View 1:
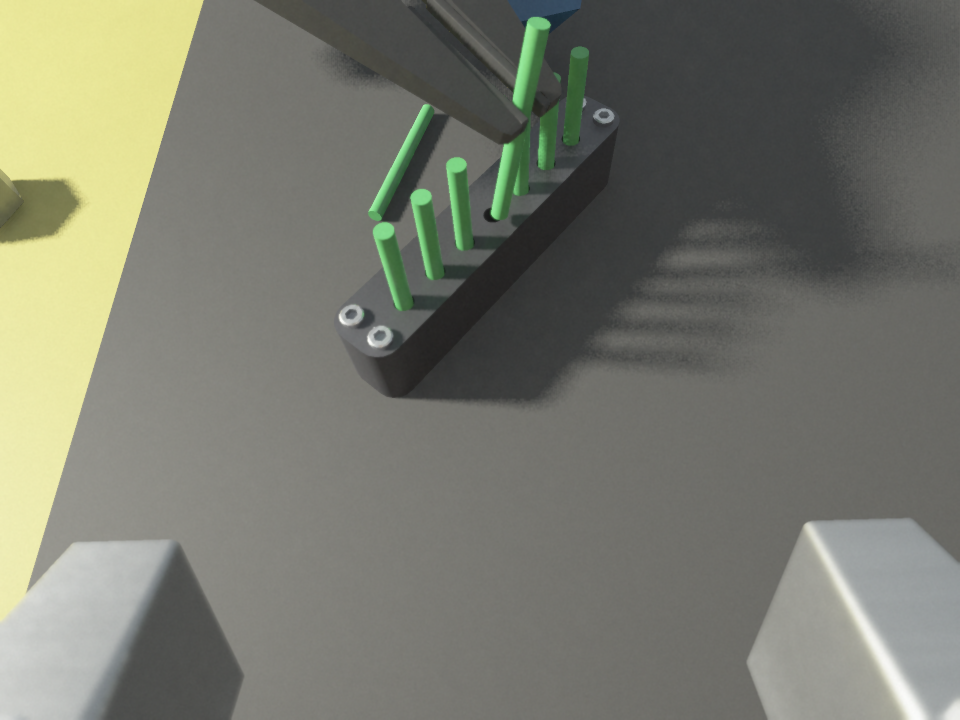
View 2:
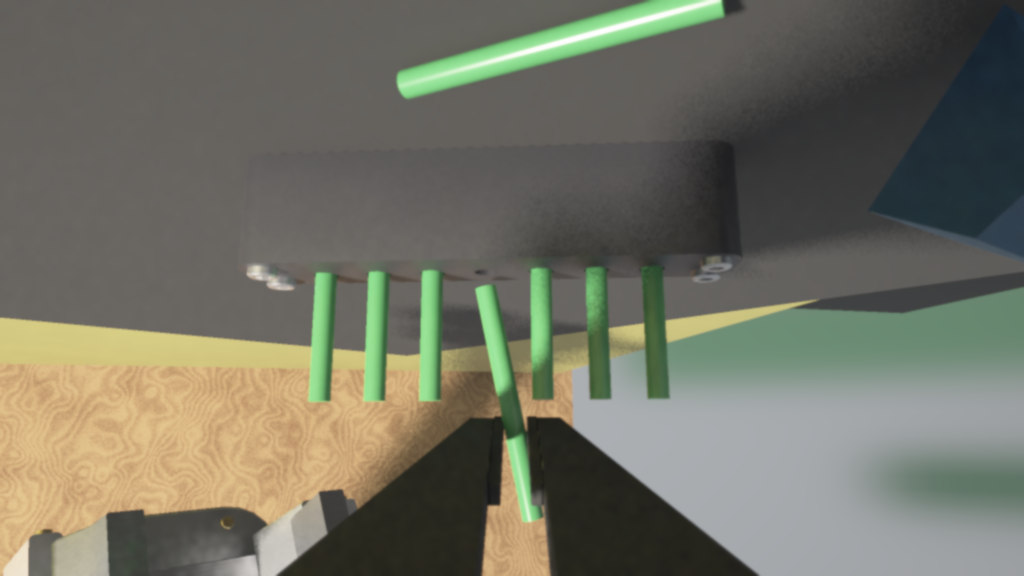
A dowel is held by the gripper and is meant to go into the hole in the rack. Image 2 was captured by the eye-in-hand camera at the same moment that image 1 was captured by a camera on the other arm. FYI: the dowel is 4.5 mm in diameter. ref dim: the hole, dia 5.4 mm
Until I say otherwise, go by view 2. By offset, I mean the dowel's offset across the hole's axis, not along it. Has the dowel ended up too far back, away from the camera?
Yes
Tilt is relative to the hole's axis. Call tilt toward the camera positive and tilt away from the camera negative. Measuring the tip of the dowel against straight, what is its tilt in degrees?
+3°
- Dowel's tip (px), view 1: (499, 213)
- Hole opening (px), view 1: (493, 214)
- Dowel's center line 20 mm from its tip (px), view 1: (512, 150)
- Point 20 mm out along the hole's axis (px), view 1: (490, 158)
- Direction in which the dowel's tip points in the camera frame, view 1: [-0.13, 0.55, 0.83]
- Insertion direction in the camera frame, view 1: [0.05, 0.46, 0.89]
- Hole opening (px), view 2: (486, 272)
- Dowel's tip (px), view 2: (485, 287)
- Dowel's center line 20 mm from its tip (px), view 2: (504, 377)
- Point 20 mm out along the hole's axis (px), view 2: (486, 364)
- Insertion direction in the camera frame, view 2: [0.00, -0.98, 0.21]
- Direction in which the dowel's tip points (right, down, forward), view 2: [-0.21, -0.97, 0.16]
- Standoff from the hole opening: 3 mm
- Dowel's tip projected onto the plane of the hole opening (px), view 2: (485, 275)
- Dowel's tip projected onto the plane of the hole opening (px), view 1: (499, 220)
